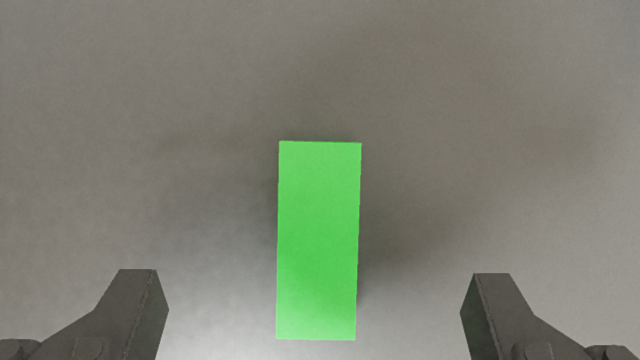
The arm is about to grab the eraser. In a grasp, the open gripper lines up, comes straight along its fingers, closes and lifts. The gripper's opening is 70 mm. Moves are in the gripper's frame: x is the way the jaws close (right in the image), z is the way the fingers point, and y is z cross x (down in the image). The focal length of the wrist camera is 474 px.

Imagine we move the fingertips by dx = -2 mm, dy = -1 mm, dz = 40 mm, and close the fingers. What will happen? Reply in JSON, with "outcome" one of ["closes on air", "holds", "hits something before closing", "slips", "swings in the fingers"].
{"outcome": "holds"}

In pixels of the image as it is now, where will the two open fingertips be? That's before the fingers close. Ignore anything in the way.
(190, 177) and (428, 180)
